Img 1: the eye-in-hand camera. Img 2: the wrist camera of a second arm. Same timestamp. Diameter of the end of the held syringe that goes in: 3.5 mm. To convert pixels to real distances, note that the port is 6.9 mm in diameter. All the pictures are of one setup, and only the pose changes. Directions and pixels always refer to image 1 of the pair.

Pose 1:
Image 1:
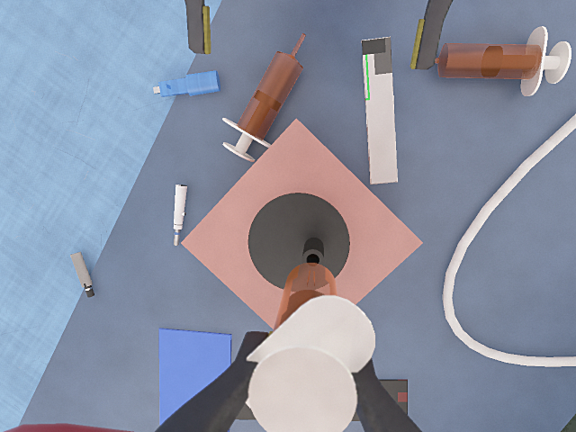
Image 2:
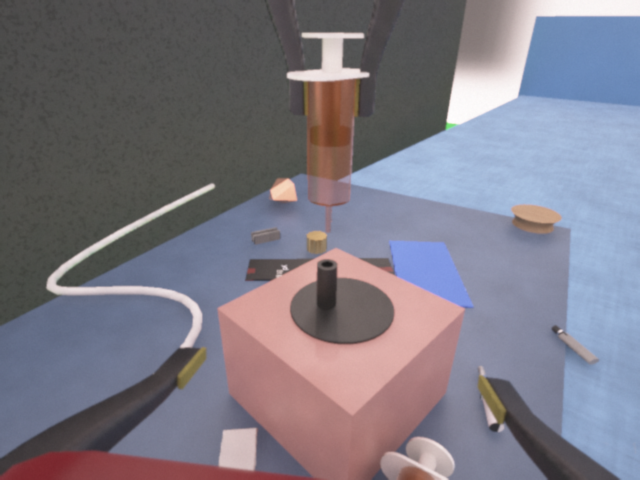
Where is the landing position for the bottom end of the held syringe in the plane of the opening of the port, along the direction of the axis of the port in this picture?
(312, 260)
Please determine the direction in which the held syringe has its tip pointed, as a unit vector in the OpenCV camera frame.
[0.09, -0.18, 0.98]

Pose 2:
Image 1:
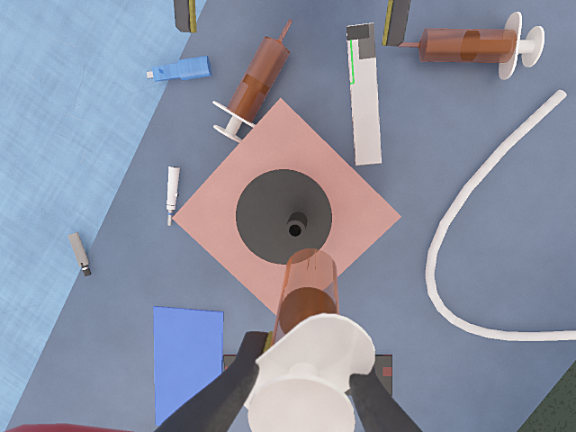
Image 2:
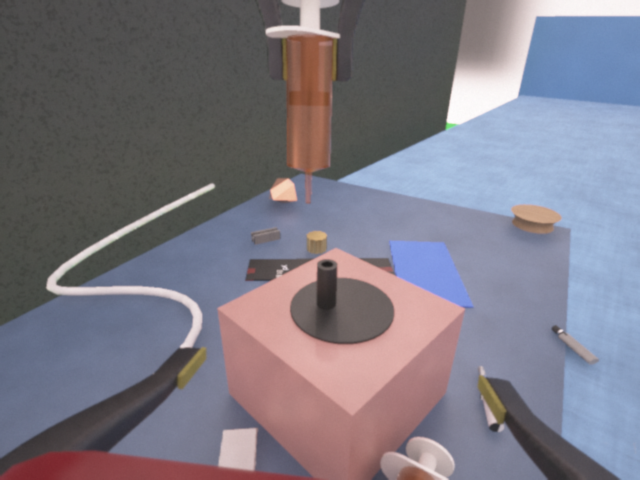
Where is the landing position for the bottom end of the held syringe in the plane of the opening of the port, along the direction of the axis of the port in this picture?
(314, 234)
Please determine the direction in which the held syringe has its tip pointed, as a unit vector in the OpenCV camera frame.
[0.09, -0.35, 0.93]

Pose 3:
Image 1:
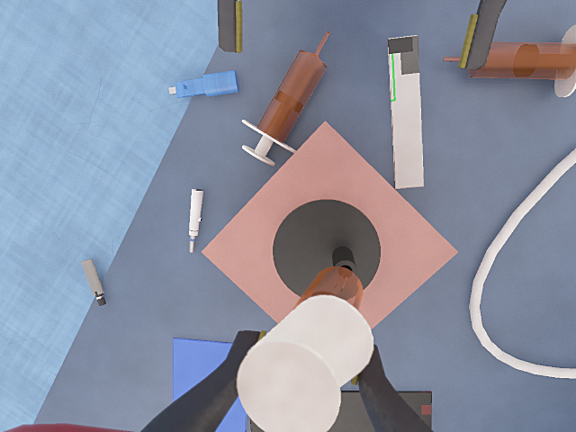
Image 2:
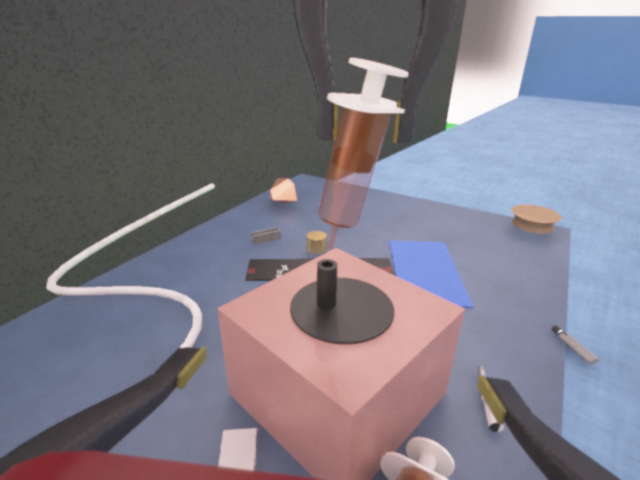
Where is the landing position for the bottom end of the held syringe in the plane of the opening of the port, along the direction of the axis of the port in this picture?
(342, 270)
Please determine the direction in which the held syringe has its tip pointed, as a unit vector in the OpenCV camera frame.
[0.29, -0.15, 0.95]

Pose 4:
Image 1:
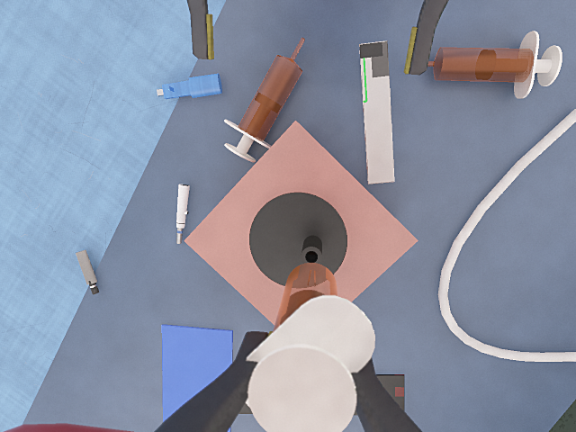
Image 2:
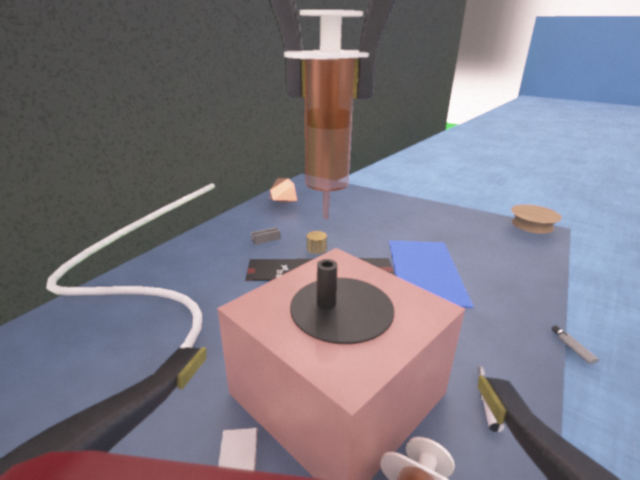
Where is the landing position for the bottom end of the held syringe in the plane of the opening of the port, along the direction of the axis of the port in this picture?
(313, 255)
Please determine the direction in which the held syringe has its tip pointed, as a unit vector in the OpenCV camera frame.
[0.09, -0.18, 0.98]

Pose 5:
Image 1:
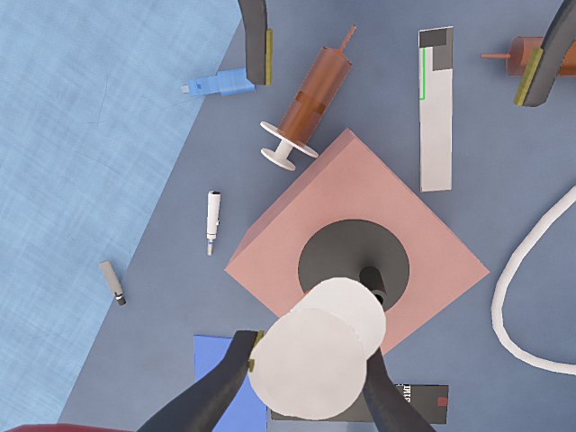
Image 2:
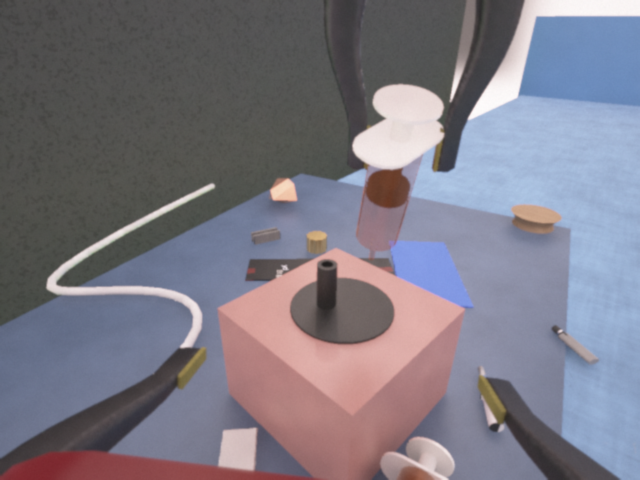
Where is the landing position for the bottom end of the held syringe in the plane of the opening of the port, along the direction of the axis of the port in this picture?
(326, 297)
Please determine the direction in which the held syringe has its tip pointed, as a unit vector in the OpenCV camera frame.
[0.13, 0.06, 0.99]
